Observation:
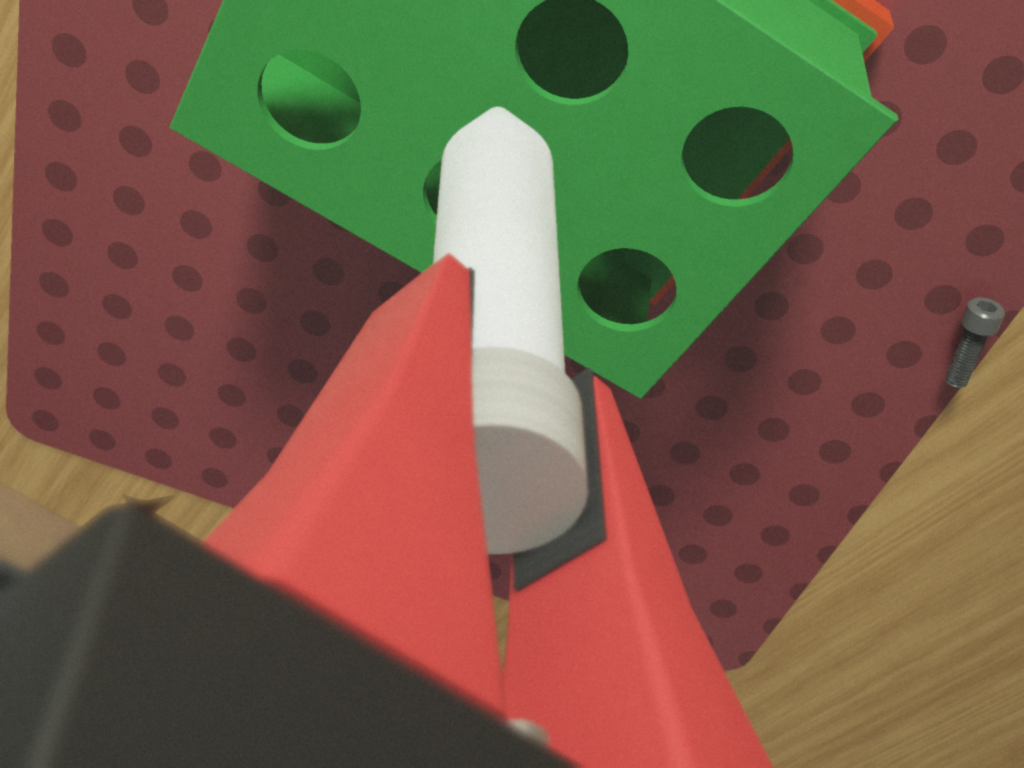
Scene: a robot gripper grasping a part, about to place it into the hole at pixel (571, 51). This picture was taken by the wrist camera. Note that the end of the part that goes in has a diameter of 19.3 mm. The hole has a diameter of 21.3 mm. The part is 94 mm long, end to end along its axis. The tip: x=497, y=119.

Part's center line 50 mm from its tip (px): x=495, y=281
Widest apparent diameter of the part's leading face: 26 px
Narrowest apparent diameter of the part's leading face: 23 px
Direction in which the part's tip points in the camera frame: [0.00, -0.66, 0.75]
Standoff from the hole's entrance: 12.9 mm
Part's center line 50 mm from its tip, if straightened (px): x=443, y=264
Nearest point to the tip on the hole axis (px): x=563, y=79
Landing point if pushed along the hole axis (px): x=508, y=89
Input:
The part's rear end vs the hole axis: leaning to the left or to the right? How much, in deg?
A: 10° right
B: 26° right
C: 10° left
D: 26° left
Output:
A
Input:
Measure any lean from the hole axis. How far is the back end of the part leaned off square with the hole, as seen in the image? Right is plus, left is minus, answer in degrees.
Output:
10°
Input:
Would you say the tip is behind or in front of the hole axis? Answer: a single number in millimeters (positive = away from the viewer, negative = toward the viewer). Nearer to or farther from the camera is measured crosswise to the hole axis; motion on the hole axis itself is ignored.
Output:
11.5
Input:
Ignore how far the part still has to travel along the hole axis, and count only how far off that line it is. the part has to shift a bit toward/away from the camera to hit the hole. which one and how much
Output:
toward, 11.5 mm
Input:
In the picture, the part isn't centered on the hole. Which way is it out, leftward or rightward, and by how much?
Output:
Leftward, 8.9 mm
